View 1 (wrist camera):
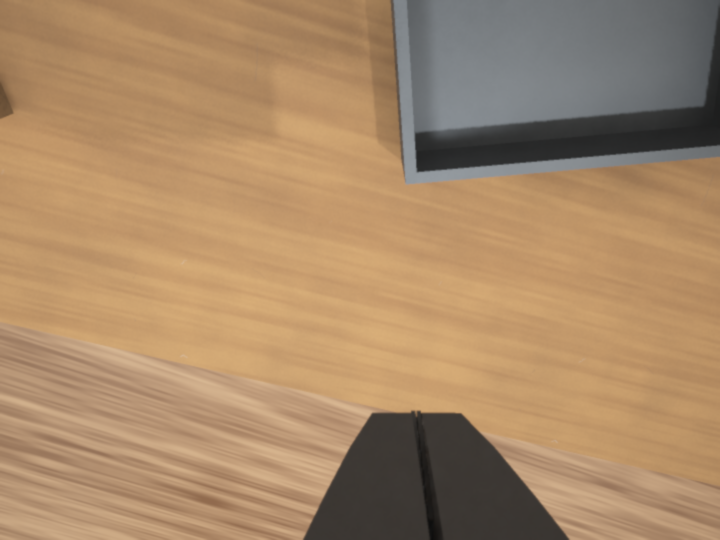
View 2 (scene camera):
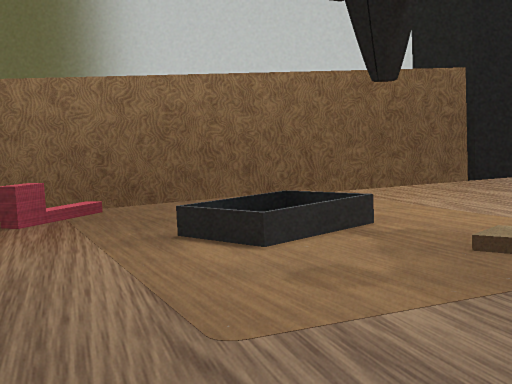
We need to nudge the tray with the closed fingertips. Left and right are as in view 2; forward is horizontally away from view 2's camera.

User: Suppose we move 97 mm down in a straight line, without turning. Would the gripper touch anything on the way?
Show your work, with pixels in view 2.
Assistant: Path of the gripper's tip: [384, 81] to [387, 178]
Height above the table: 140 mm to 43 mm
Nothing is in the way.
Answer: No
